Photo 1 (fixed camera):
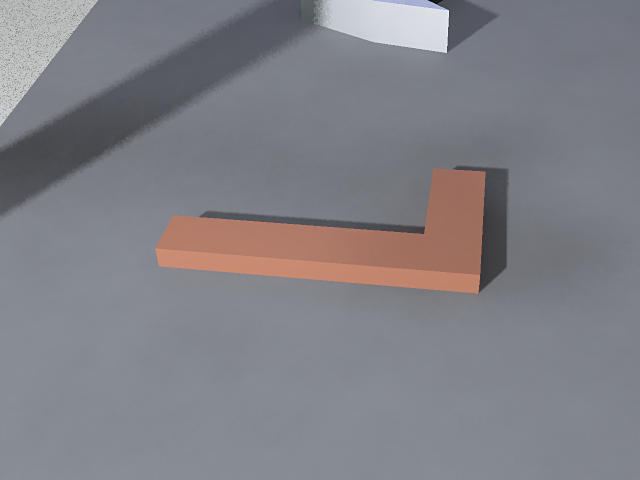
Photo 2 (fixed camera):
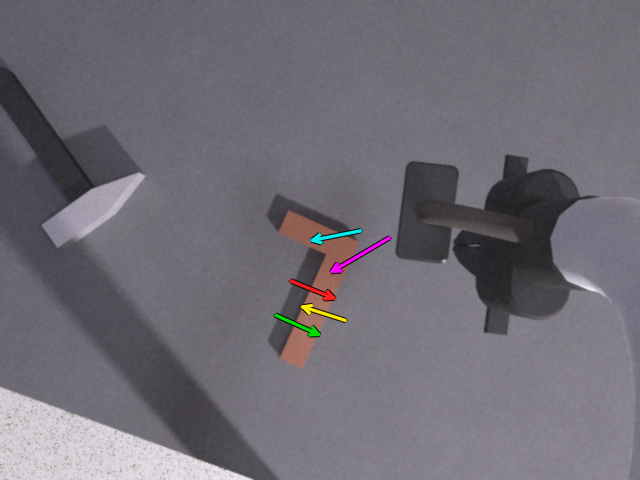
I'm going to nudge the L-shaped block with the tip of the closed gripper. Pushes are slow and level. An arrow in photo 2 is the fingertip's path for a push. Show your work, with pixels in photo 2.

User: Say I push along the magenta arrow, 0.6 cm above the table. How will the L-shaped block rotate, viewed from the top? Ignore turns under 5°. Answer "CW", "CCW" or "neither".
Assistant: Center of mass: (316, 281)
Path: (389, 237) to (332, 271)
The line of the push goes through the center of mass.
The fingertip meets that side 55° from head-on, so it slides along it, and the force ends up right of the center of mass.
That turns it counterclockwise.
Answer: CCW
